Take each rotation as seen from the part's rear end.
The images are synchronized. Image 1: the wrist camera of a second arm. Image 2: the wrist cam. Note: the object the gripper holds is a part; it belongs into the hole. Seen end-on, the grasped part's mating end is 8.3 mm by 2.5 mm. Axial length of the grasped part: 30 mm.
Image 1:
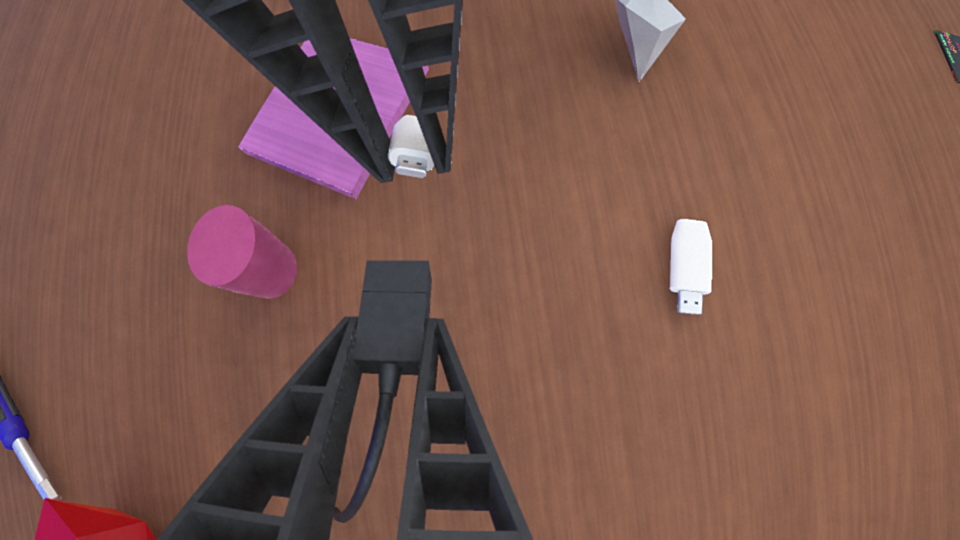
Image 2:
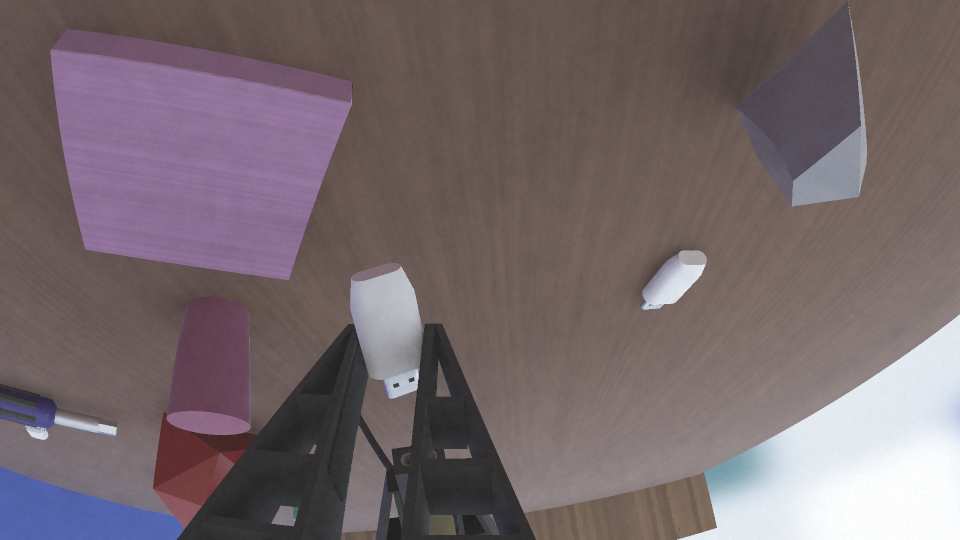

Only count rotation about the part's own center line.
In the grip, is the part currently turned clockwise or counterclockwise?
Counterclockwise
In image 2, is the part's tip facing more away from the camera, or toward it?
Away
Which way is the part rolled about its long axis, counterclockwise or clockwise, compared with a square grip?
Counterclockwise
